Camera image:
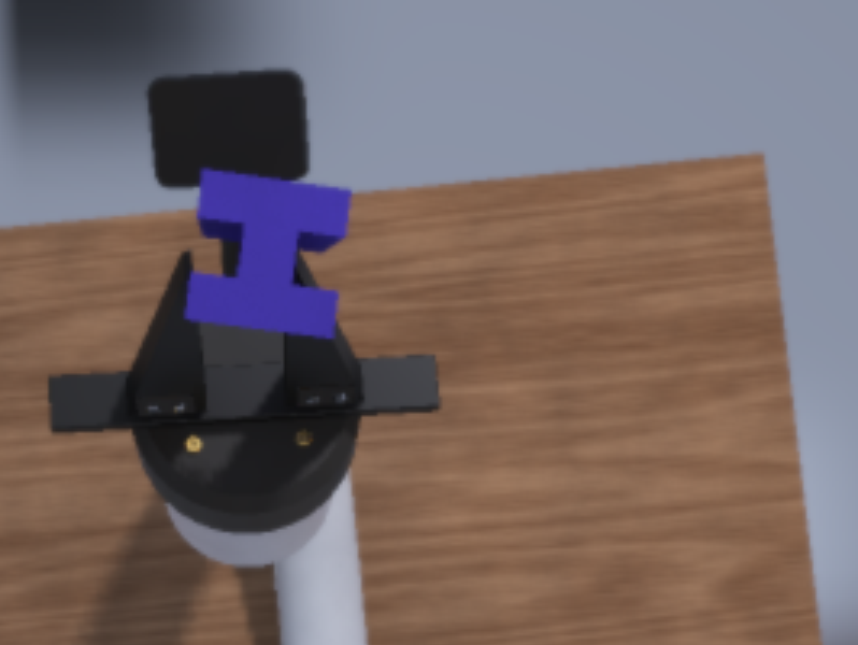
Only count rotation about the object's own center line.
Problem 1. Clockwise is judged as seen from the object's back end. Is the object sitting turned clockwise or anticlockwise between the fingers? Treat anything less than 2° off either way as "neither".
Anticlockwise
